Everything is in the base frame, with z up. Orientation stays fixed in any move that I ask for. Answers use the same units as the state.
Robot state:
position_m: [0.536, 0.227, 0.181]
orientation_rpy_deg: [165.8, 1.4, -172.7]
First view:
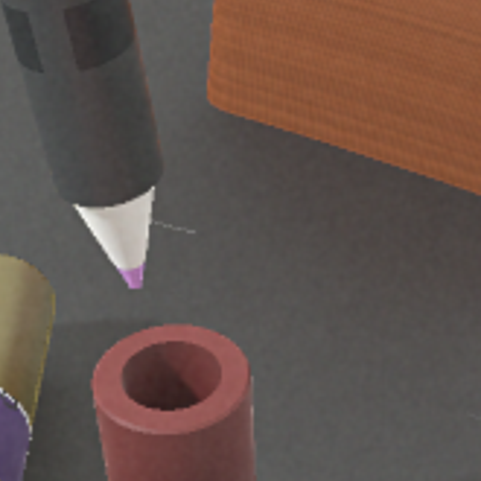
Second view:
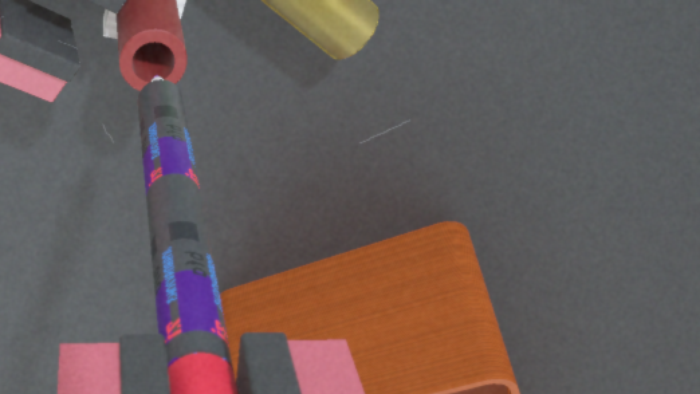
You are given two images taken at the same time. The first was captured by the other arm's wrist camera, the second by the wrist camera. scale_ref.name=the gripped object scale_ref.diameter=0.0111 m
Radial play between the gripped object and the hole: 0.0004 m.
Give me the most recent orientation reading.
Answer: [165.8, 1.4, -172.7]
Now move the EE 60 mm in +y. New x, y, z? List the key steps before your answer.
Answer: Now at [0.536, 0.227, 0.181]
Move by [0.000, 0.060, 0.000]
x: 0.536 + 0.000 = 0.536
y: 0.227 + 0.060 = 0.287
z: 0.181 + 0.000 = 0.181
Answer: [0.536, 0.287, 0.181]
